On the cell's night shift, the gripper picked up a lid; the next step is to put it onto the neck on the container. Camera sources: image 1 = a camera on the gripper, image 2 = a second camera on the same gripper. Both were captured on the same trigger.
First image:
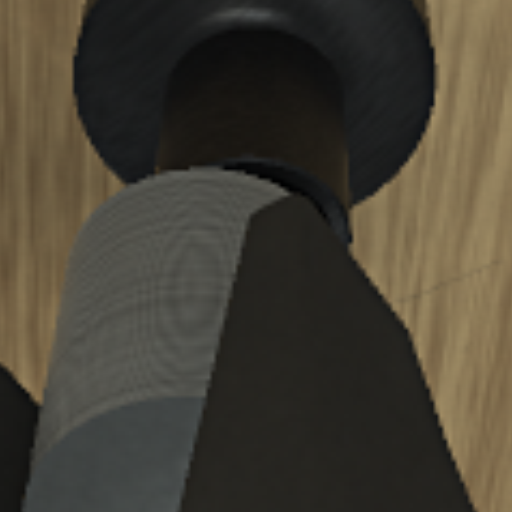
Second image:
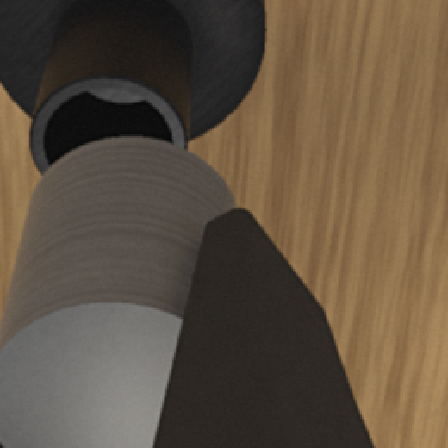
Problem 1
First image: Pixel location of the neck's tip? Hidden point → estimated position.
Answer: [250, 243]
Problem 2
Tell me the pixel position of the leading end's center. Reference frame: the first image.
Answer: [205, 281]
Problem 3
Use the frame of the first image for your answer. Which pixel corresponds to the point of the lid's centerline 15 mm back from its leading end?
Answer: [196, 432]
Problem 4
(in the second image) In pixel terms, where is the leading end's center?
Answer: [133, 225]
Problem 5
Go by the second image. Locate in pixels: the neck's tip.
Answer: [108, 145]
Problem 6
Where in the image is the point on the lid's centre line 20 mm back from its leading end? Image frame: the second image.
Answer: [116, 379]
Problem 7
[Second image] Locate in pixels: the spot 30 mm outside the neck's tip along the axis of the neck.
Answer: [75, 360]
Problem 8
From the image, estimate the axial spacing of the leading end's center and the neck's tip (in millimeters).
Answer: 8.6 mm
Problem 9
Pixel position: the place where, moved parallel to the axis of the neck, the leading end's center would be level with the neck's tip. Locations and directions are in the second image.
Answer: [139, 172]
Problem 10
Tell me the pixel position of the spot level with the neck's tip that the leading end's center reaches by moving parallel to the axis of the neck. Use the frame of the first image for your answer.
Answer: [210, 208]
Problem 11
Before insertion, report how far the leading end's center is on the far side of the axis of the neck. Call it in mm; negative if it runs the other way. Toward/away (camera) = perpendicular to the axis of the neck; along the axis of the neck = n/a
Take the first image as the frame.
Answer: -3.0
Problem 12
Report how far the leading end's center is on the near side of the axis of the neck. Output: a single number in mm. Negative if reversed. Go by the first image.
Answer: 3.0
